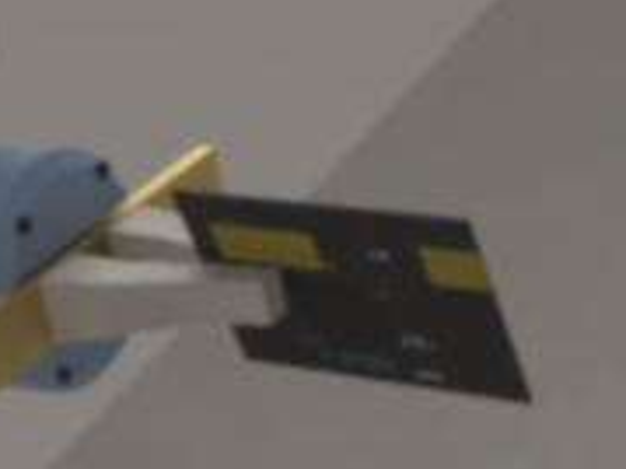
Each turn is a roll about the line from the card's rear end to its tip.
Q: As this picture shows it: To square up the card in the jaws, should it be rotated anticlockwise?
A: No
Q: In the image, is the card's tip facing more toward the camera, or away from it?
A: Toward
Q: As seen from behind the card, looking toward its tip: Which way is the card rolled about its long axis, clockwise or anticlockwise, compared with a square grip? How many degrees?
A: Clockwise, 15.1°
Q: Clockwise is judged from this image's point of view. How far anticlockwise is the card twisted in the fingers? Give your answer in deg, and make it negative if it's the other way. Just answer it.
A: 15.1
